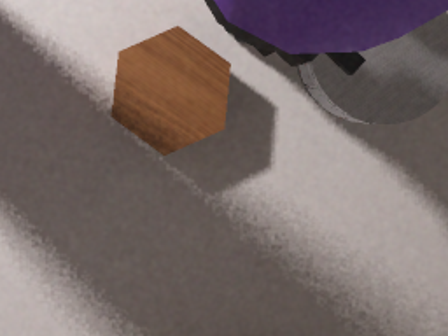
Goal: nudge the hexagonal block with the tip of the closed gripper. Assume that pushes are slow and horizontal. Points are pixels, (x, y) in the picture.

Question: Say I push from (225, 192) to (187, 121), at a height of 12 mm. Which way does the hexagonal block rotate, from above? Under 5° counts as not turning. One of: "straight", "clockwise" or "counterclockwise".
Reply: straight
